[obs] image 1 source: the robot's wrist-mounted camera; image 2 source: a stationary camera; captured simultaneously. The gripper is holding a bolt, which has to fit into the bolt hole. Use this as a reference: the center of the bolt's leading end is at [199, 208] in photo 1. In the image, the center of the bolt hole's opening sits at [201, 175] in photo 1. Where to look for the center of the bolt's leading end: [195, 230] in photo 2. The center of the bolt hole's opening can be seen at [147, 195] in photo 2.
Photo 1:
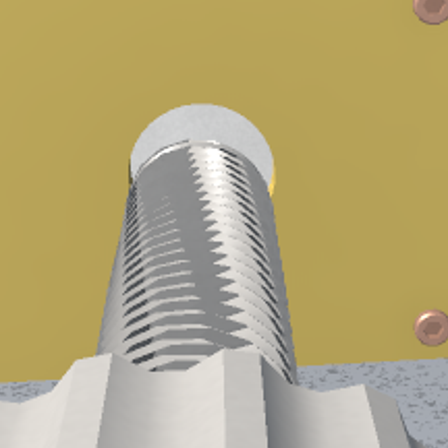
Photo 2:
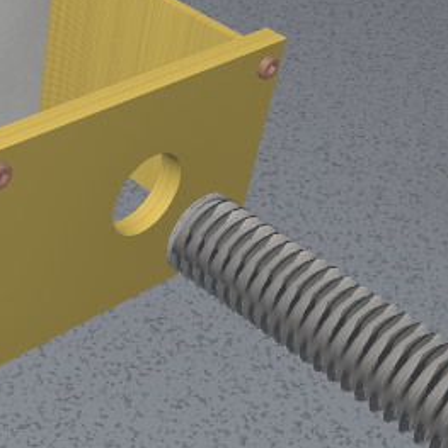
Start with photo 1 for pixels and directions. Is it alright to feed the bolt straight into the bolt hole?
Yes. It's lined up and straight, so slide it straight in.
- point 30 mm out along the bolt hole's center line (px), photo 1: [200, 241]
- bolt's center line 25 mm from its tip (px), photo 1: [197, 271]
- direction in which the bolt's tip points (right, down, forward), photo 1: [-0.01, -0.38, 0.92]
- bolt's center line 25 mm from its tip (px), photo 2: [283, 290]
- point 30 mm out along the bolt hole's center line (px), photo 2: [247, 263]
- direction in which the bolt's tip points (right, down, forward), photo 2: [-0.64, -0.55, 0.54]
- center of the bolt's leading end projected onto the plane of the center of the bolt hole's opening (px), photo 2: [146, 196]
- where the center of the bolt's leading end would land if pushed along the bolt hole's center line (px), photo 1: [199, 177]
